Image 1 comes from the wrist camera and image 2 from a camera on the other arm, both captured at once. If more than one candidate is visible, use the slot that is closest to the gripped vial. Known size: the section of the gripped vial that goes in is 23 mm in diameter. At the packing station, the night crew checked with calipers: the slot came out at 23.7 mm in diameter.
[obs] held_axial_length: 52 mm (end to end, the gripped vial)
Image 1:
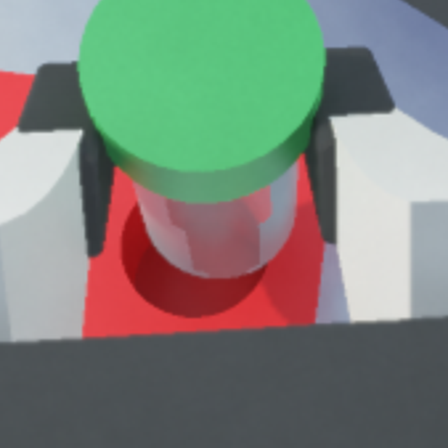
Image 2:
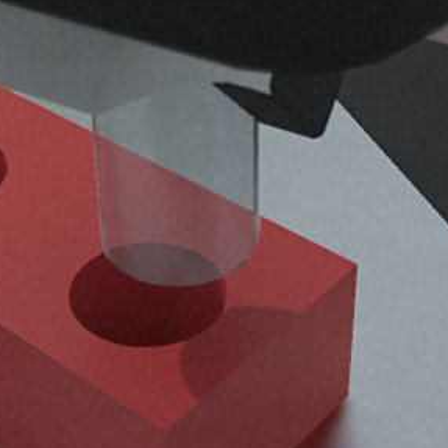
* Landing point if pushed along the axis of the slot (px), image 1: [221, 227]
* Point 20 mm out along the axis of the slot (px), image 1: [188, 200]
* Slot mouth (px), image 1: [195, 244]
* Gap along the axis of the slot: 10.0 mm
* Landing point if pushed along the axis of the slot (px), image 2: [181, 291]
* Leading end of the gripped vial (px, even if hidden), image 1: [220, 206]
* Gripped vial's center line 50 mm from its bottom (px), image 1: [202, 64]
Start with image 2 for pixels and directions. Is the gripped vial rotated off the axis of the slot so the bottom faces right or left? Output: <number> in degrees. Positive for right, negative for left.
+1
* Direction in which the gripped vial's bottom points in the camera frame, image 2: [0.03, 0.86, 0.51]
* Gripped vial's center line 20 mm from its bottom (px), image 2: [175, 124]
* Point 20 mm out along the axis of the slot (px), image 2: [144, 183]
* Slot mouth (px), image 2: [148, 292]
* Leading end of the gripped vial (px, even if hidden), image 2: [180, 238]
